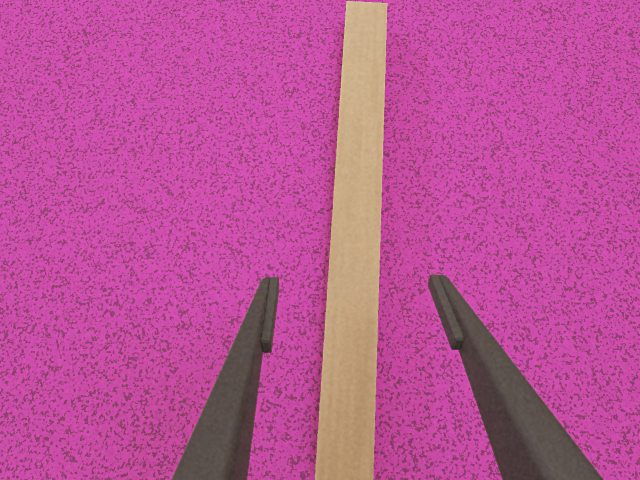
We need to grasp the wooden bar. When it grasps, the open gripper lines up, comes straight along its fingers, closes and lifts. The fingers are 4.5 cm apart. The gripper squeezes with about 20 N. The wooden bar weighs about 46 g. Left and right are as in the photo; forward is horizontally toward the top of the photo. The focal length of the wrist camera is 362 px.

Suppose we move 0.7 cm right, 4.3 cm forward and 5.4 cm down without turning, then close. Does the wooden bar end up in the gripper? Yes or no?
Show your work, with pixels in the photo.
Open fingertips: (310, 208) and (404, 206)
Their height above the table: 0.9 cm
Way in: clear.
The fingers overlap it by 1.2 cm from their tips.
Width at the pads: 2.2 cm
Once gripped, the pads press on it about 5° from head-on.
Weight: about 46 g
Center of mass: (355, 205)
The pads can hold that.
Answer: Yes

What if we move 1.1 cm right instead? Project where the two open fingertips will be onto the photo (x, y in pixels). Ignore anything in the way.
(314, 282) and (463, 279)
